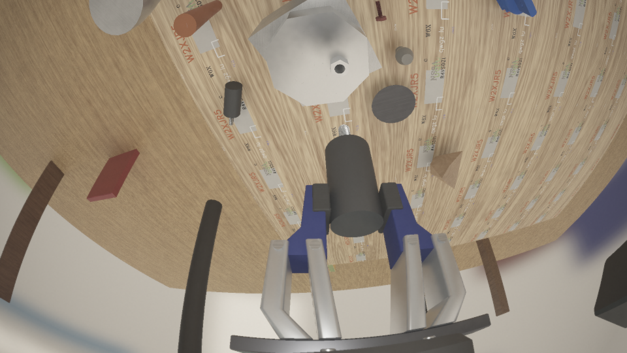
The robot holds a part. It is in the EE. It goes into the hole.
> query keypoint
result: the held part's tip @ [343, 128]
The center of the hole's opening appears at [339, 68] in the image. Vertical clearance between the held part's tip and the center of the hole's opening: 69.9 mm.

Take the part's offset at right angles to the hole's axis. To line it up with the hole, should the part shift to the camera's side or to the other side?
the camera's side
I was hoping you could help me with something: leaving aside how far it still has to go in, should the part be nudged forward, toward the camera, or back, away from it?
forward
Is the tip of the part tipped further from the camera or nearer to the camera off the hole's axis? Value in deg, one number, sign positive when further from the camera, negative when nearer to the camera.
0
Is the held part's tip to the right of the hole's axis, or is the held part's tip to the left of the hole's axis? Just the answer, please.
Left
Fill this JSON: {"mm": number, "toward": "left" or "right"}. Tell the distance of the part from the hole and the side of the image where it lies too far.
{"mm": 5.8, "toward": "left"}
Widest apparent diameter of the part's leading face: 11 px
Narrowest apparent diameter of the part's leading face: 9 px
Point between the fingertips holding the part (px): [353, 197]
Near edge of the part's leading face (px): [342, 124]
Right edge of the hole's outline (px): [345, 68]
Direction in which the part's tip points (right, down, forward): [0.00, -0.76, 0.65]
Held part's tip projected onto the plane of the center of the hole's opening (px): [335, 81]
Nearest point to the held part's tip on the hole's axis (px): [349, 112]
